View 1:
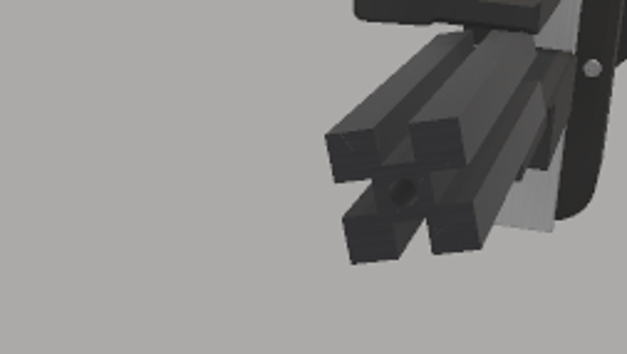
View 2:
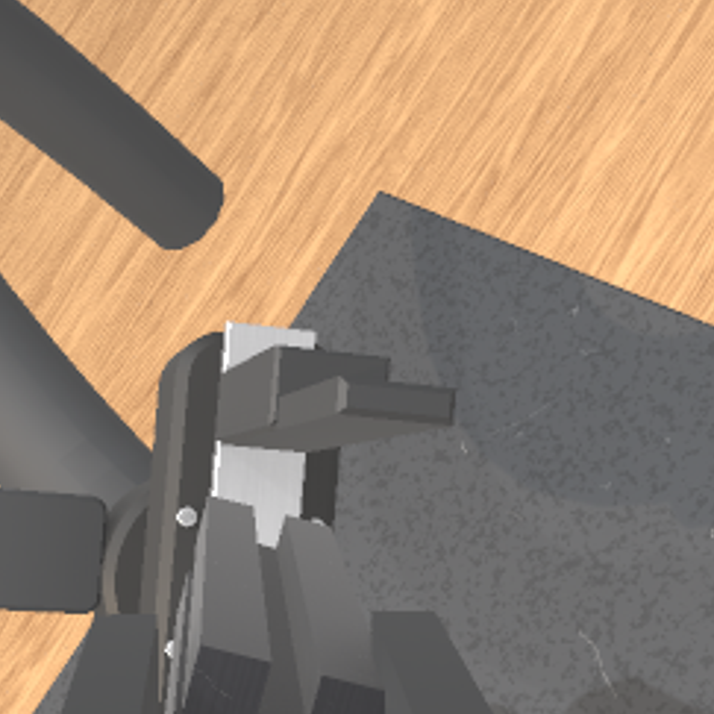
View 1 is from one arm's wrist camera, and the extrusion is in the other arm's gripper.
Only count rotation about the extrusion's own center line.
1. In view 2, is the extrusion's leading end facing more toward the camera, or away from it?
Away
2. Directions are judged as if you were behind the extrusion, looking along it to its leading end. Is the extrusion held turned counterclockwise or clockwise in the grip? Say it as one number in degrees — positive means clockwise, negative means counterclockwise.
15
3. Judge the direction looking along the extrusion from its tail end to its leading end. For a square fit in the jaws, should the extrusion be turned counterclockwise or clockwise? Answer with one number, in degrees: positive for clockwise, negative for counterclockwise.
-15
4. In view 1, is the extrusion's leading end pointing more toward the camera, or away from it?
Toward
